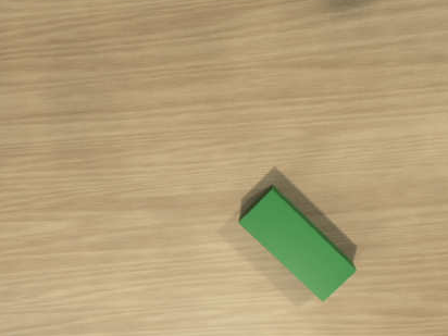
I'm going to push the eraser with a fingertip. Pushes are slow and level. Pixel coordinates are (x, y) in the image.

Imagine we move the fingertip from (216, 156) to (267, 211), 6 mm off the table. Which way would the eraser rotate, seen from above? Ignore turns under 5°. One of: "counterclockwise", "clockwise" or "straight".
straight
